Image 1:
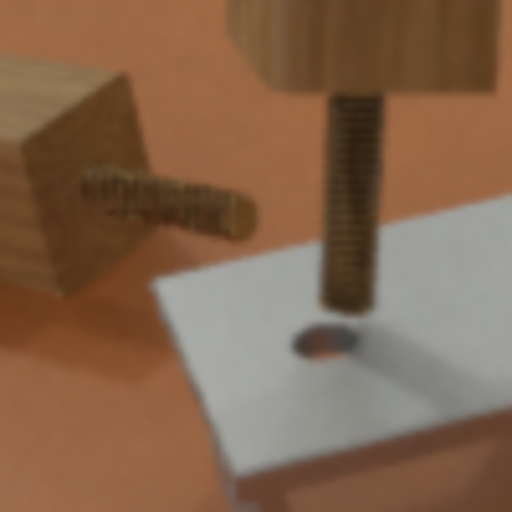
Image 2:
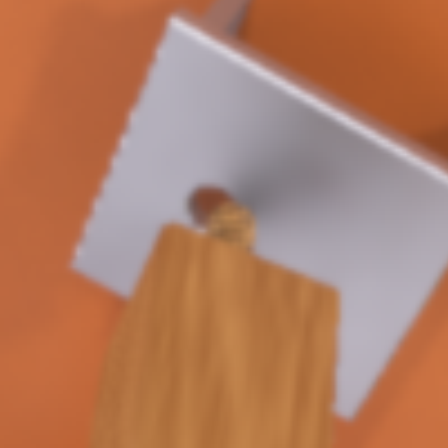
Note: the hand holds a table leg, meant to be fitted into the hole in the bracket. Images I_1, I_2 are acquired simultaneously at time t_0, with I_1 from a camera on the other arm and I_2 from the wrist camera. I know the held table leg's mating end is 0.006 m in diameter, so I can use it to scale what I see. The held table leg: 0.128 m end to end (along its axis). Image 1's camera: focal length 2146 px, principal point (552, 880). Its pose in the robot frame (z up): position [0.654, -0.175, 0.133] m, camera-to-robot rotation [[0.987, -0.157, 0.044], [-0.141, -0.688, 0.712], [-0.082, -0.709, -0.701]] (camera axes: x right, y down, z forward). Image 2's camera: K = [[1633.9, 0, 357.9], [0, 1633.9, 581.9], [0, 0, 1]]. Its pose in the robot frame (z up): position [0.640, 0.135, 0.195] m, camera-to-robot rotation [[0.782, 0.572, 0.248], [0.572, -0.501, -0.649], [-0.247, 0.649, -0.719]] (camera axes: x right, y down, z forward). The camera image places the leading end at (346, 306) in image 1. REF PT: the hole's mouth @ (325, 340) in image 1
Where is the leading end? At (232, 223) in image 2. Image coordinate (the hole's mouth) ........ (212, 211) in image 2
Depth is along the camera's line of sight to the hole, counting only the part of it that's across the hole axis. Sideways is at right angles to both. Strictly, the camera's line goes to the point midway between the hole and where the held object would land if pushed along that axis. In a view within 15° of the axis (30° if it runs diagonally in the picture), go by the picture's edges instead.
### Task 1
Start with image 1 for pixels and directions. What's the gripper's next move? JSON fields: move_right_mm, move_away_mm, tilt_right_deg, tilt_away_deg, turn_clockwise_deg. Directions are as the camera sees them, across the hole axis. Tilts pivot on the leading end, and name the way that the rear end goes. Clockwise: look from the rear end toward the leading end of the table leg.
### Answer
{"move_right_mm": -2.6, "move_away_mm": -1.9, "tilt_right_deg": -12, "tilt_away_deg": -8, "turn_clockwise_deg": 0}
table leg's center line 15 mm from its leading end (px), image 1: (353, 153)
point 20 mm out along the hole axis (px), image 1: (291, 149)
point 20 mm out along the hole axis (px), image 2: (158, 295)
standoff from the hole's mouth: 2.3 mm
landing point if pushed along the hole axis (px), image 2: (237, 214)
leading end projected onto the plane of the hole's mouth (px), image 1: (350, 327)
